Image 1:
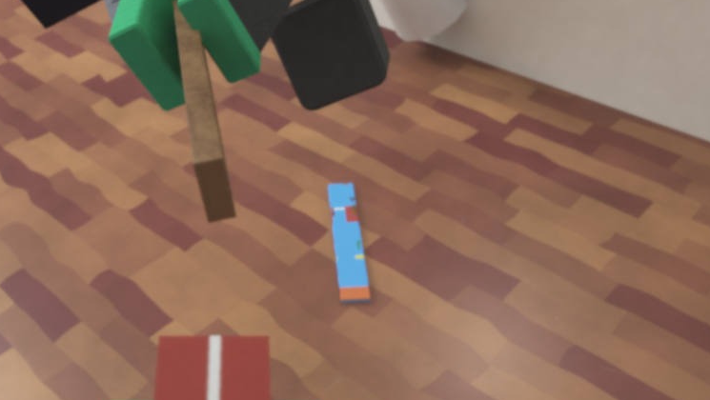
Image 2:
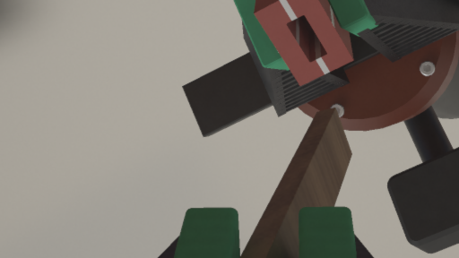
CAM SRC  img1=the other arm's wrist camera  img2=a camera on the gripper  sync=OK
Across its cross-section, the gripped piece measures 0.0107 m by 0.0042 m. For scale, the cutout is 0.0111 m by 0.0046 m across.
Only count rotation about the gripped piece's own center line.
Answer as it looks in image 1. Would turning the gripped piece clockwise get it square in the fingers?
no
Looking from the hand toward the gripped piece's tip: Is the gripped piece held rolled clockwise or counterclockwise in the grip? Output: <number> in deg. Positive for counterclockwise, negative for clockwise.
19
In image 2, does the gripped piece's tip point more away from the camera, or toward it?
away
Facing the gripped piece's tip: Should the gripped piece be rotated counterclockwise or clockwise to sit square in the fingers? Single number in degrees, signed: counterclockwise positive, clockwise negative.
19
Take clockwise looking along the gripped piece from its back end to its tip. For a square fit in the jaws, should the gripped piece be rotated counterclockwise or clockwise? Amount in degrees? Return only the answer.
19° clockwise
